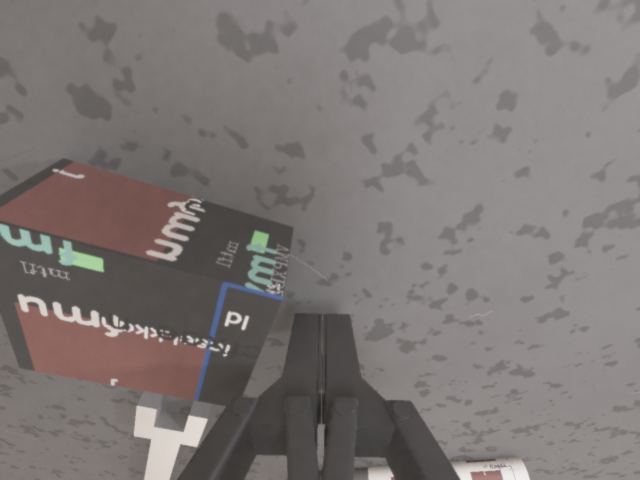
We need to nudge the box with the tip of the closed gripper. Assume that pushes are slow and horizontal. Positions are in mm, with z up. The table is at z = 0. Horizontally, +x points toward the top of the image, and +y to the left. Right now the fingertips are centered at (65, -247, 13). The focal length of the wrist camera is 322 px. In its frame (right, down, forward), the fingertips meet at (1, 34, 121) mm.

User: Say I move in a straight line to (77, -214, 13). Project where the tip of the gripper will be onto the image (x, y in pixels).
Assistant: (227, 307)

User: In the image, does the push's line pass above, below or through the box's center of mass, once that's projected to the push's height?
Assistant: Through it

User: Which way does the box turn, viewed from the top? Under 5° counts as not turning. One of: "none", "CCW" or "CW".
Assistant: none

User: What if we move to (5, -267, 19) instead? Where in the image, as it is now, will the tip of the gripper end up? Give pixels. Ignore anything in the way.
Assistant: (364, 424)

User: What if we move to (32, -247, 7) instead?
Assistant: (322, 367)

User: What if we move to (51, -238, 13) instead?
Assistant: (299, 352)
